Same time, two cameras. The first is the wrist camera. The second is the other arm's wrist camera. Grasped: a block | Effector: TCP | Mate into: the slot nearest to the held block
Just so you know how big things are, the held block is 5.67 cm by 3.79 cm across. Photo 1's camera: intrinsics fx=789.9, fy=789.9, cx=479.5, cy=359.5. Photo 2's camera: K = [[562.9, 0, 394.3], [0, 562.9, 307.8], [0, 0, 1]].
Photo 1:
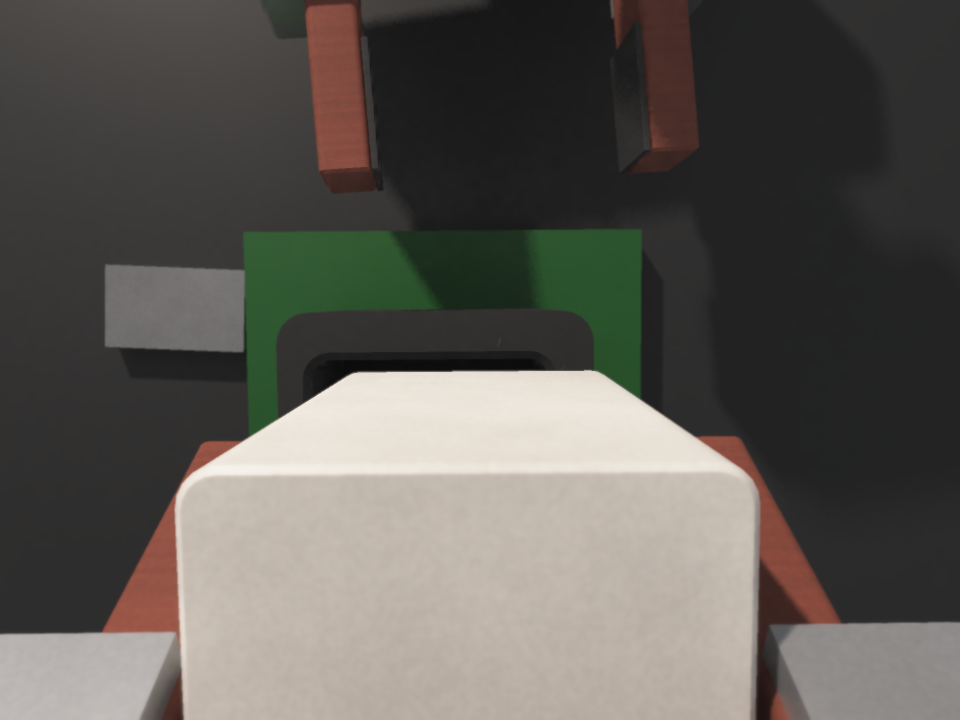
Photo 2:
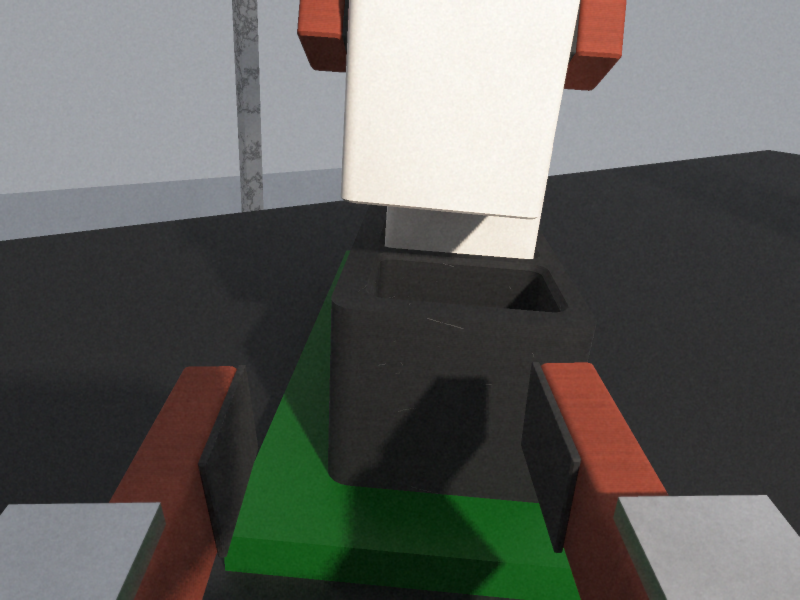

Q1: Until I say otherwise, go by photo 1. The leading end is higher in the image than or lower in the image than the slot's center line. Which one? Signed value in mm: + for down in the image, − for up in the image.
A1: 0.1

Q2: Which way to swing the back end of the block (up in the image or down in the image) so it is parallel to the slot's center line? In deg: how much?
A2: 1° up

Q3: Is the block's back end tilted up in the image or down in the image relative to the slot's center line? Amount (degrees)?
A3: 1° down

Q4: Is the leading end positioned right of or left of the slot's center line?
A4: Right

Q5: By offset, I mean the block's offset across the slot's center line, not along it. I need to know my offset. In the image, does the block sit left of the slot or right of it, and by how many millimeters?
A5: Right of it, 10.8 mm
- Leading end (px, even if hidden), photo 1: (475, 460)
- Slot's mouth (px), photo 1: (430, 439)
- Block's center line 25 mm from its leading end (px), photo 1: (474, 490)
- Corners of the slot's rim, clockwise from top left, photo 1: (310, 361), (548, 358), (548, 515), (314, 518)
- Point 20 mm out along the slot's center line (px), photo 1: (426, 454)
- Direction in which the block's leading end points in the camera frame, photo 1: [0.00, -0.09, 1.00]
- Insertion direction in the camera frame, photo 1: [-0.01, -0.07, 1.00]
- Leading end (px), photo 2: (438, 197)
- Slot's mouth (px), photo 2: (463, 279)
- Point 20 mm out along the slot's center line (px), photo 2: (471, 219)
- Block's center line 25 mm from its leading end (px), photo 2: (448, 112)
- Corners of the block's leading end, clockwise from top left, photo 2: (356, 178), (519, 193), (538, 220), (341, 201)
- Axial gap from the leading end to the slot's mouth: 26.2 mm
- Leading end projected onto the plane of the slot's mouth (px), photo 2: (430, 276)
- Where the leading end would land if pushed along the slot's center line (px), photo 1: (475, 439)
